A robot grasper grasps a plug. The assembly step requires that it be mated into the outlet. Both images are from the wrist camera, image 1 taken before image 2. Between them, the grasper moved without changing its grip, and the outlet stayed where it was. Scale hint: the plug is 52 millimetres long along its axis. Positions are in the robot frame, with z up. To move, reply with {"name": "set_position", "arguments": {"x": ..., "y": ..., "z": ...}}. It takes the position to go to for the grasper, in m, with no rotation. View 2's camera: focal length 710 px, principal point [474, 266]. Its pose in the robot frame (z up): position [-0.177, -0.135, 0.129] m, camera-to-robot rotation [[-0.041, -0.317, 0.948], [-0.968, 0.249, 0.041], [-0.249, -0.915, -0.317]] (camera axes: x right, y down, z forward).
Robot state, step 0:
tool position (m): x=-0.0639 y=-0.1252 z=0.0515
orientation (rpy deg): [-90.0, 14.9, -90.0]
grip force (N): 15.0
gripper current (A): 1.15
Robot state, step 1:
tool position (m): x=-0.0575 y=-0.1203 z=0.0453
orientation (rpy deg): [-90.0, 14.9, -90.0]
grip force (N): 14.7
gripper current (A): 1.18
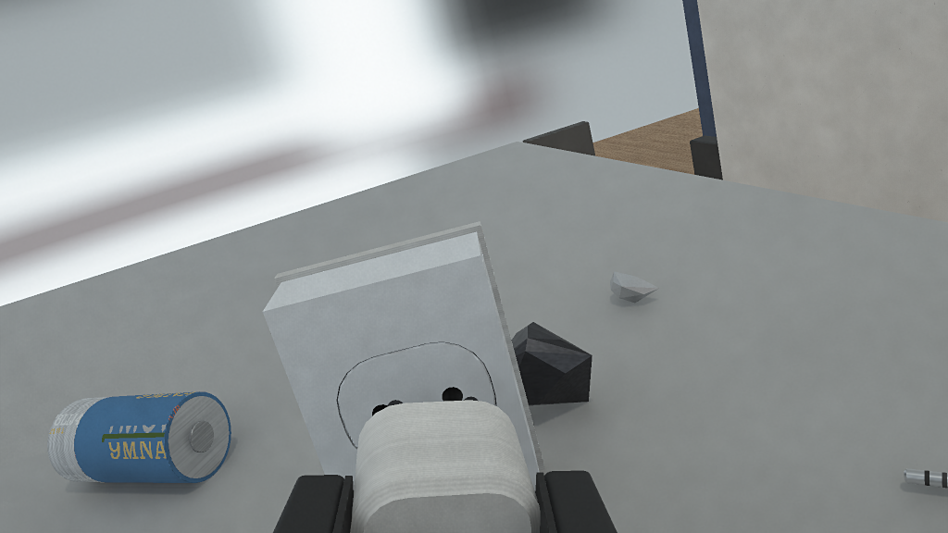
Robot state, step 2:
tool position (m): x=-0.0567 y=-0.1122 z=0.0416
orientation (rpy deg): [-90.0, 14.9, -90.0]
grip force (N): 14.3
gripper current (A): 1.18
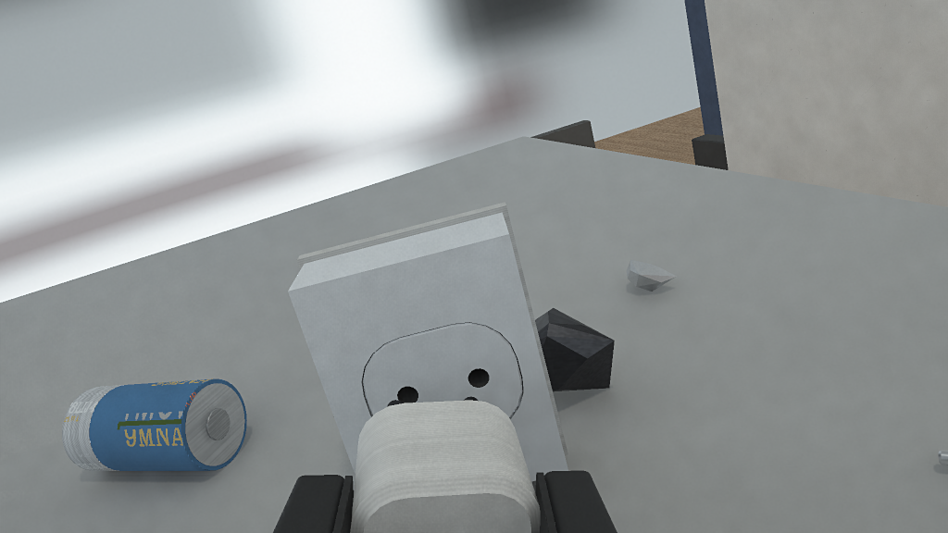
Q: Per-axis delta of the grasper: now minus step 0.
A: x=0.0072 y=0.0130 z=-0.0099
